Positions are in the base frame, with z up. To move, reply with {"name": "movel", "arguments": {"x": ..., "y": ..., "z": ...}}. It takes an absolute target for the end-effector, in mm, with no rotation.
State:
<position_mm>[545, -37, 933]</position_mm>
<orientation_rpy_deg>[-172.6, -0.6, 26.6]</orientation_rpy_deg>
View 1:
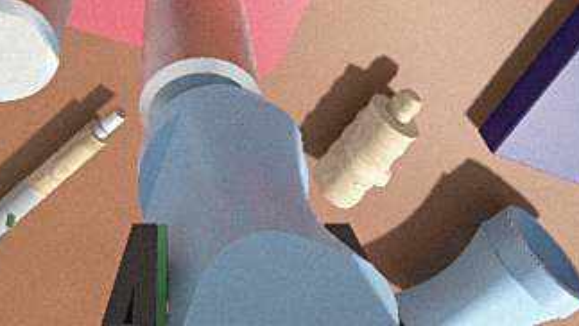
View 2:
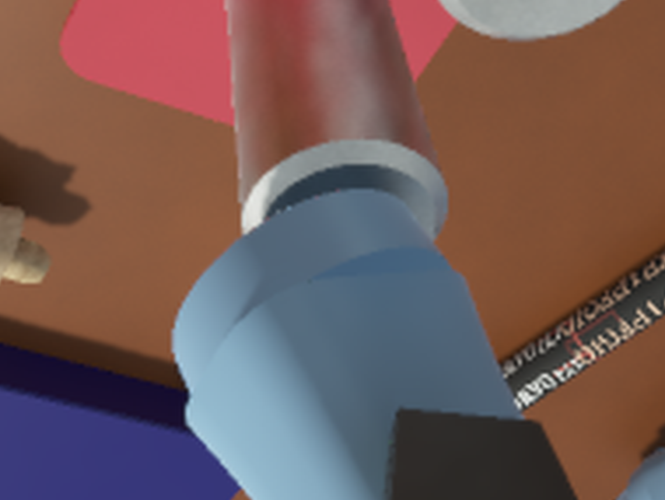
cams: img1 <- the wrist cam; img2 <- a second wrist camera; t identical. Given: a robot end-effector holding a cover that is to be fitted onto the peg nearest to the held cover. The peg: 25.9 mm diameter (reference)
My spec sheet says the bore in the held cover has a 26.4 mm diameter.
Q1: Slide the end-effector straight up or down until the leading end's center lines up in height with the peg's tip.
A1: {"name": "movel", "arguments": {"x": 545, "y": -37, "z": 927}}
